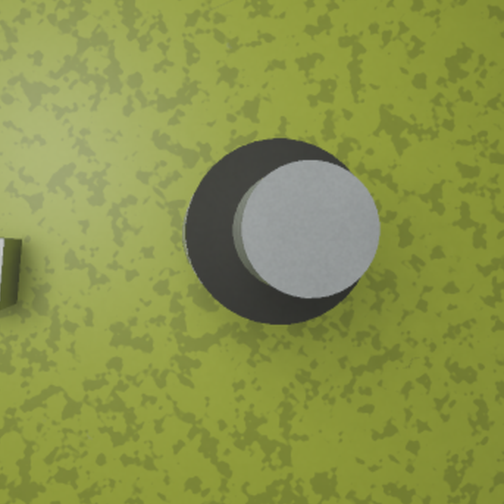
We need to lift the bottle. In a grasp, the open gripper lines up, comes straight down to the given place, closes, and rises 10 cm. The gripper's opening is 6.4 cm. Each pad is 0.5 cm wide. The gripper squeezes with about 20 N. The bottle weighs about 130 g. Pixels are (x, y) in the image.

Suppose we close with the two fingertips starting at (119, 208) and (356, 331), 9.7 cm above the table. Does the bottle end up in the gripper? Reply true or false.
false
